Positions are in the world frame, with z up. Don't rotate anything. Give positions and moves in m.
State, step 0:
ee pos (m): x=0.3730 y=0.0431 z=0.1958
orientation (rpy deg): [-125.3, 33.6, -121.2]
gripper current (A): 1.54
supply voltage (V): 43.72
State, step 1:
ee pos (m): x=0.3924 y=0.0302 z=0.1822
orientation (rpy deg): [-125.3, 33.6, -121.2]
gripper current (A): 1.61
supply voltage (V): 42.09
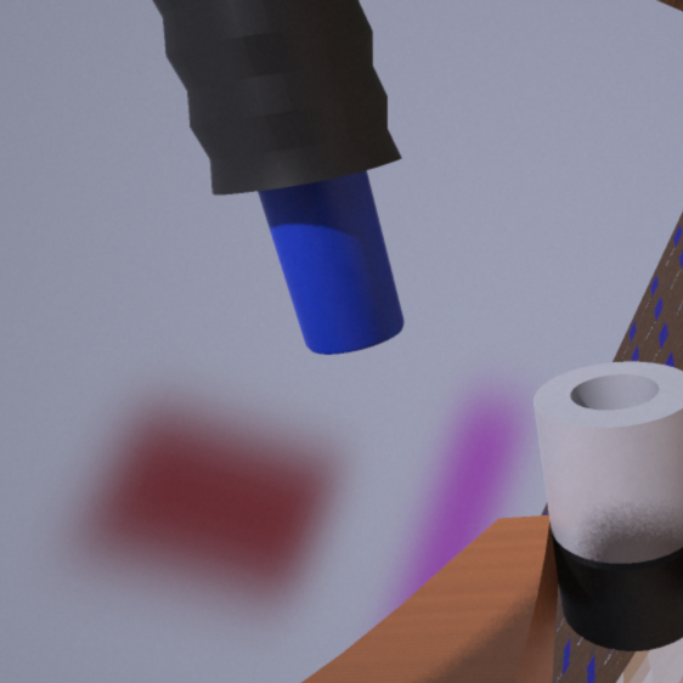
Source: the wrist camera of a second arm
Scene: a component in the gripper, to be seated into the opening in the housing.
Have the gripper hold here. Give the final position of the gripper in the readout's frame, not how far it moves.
x=0.3924 y=0.0302 z=0.1822

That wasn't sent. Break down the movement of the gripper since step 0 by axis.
x=0.0194 y=-0.0129 z=-0.0136
